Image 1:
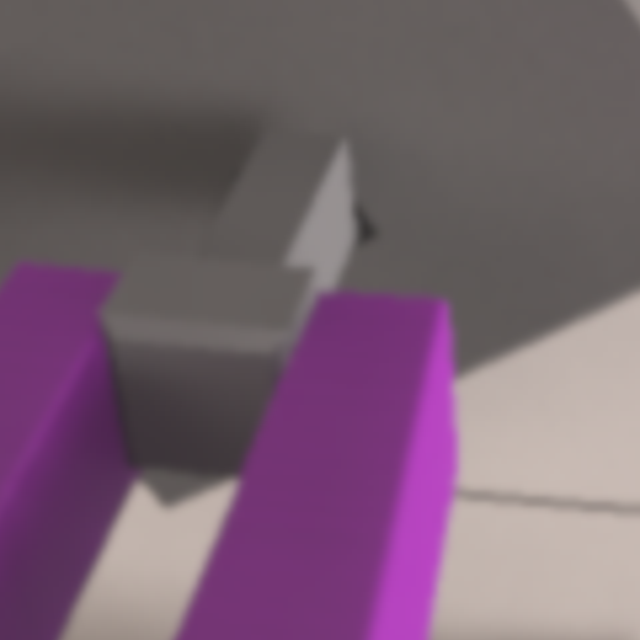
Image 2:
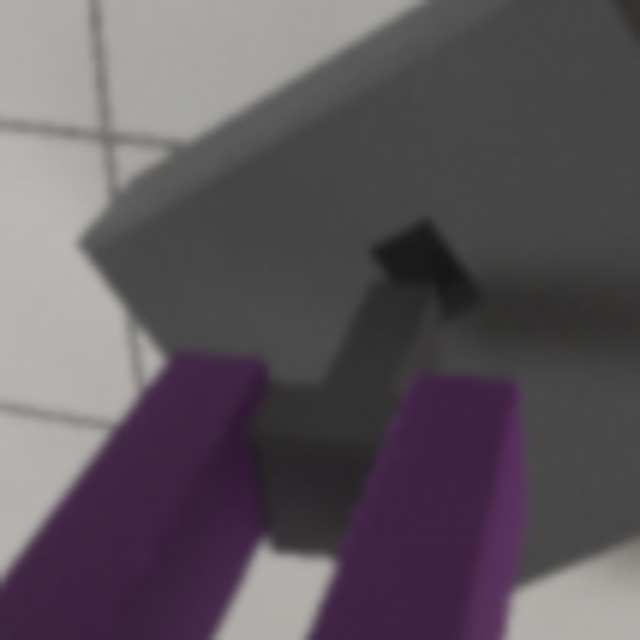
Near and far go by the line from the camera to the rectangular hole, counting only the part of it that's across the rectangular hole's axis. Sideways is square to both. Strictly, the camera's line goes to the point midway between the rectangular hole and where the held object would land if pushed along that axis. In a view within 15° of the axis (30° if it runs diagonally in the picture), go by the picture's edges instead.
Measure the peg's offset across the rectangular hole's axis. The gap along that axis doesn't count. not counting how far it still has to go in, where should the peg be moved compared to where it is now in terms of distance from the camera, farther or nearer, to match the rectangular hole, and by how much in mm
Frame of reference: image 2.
nearer, 4 mm
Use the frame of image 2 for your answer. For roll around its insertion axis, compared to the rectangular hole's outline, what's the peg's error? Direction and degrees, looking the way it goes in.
Clockwise 32.0°
